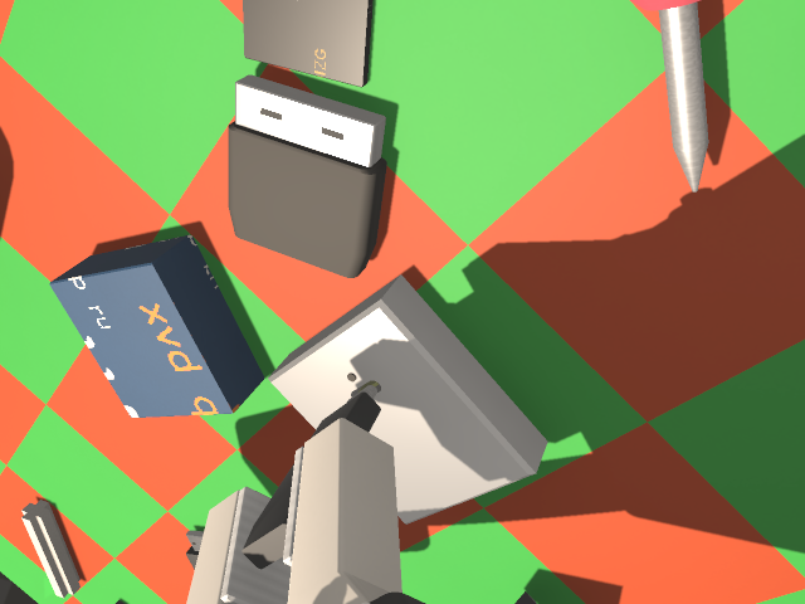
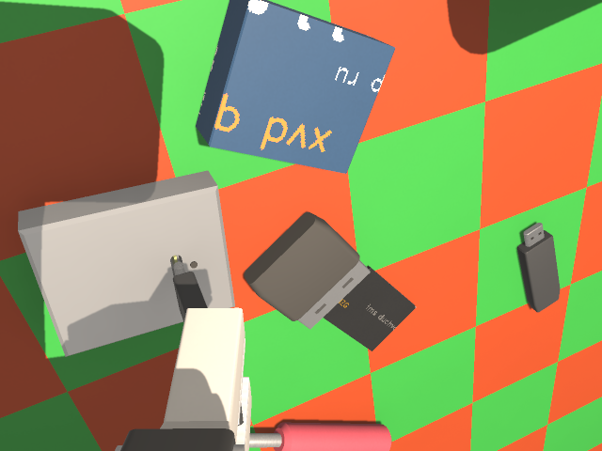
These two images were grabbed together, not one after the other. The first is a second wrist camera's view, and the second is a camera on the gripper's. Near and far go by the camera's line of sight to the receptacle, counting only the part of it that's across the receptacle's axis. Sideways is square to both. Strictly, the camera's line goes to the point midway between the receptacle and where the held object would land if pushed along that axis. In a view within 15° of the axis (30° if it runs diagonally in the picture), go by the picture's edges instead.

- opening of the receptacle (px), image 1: [365, 391]
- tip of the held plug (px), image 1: [362, 396]
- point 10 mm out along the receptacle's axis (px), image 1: [344, 421]
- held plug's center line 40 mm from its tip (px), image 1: [285, 524]
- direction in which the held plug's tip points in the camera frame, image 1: [0.26, -0.43, 0.86]
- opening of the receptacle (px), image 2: [177, 268]
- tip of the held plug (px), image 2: [179, 272]
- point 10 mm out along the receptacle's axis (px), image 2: [186, 289]
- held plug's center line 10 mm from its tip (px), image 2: [189, 298]
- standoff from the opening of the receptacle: 2 mm
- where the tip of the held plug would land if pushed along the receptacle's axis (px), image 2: [177, 268]
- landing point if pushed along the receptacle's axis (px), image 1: [366, 391]
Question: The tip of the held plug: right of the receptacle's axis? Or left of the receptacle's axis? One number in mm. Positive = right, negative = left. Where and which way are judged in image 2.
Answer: 0
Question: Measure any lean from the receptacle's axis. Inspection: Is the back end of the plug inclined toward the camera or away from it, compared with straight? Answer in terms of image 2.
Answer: The back end is inclined 10° away from the camera.
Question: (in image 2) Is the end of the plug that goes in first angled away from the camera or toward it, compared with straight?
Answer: toward
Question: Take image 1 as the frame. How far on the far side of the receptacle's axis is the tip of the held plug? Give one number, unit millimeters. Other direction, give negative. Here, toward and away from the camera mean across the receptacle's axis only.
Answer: 0
